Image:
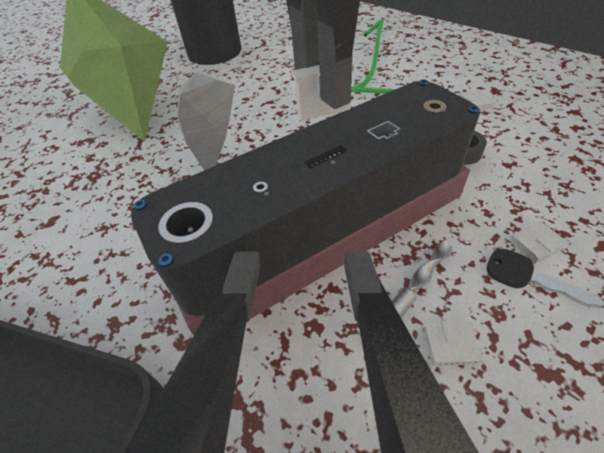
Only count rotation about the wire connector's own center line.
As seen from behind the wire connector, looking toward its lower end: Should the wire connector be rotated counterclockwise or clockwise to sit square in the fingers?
Counterclockwise

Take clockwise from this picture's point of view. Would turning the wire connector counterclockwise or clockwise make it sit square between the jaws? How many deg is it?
Counterclockwise, 15°

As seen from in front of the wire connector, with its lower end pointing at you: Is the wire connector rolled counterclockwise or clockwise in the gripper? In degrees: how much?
Counterclockwise, 15°

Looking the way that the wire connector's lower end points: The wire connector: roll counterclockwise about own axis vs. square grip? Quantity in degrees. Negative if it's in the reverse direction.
-15
